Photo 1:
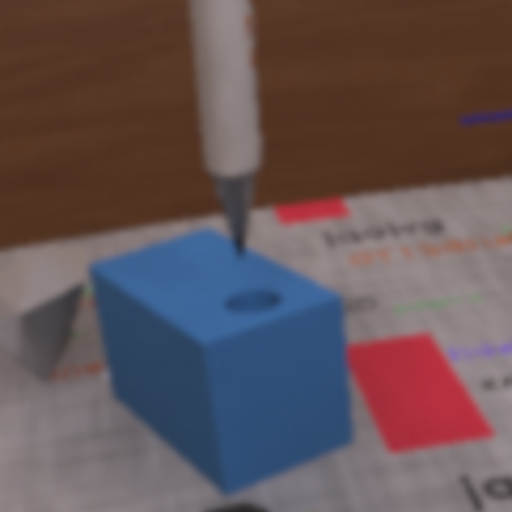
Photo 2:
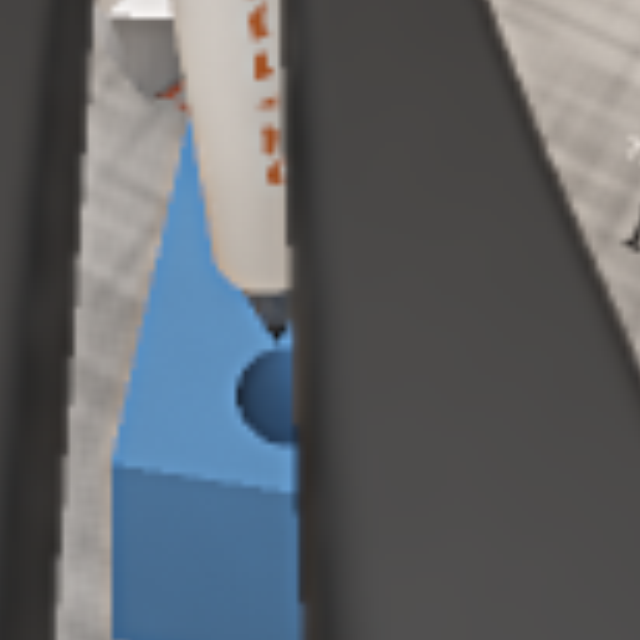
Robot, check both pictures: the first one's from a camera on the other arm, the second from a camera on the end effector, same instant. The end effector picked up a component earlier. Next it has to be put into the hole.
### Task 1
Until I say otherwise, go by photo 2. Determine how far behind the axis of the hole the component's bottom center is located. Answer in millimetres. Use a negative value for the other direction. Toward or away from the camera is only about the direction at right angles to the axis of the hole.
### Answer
0
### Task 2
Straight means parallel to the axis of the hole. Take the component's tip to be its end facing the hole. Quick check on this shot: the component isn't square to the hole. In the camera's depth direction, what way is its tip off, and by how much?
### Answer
Away from the camera, 11°
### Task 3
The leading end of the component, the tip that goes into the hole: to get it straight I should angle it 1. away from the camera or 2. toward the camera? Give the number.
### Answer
2
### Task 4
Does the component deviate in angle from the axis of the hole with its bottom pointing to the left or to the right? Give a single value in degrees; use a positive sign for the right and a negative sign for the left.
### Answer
4
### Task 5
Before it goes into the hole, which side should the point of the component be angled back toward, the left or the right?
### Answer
It should be angled back toward the left.
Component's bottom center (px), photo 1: (240, 256)
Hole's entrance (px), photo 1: (253, 301)
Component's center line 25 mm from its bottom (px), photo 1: (232, 152)
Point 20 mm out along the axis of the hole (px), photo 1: (242, 215)
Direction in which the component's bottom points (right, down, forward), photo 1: [0.05, 0.73, 0.69]
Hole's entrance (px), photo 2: (290, 395)
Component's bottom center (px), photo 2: (277, 336)
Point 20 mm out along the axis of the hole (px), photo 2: (297, 286)
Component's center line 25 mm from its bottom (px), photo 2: (264, 229)
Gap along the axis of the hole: 11 mm
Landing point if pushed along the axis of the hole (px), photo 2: (273, 395)
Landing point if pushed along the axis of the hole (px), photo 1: (246, 304)
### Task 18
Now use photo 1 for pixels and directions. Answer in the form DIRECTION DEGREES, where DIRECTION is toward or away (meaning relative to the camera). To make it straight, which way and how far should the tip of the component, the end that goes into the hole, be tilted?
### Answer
toward 11
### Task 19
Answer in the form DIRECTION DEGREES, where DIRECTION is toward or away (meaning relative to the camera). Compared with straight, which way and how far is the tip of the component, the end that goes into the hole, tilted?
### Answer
away 11
